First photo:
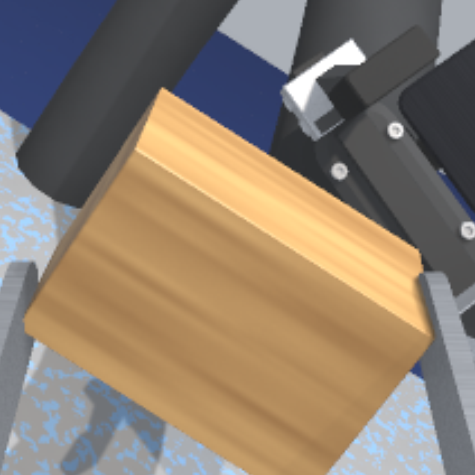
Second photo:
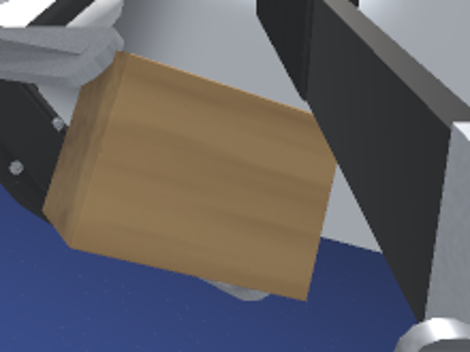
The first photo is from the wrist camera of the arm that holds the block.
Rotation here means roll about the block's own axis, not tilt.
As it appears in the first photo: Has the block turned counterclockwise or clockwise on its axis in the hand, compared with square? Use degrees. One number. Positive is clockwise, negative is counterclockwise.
31.3
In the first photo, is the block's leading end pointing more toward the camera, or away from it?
away
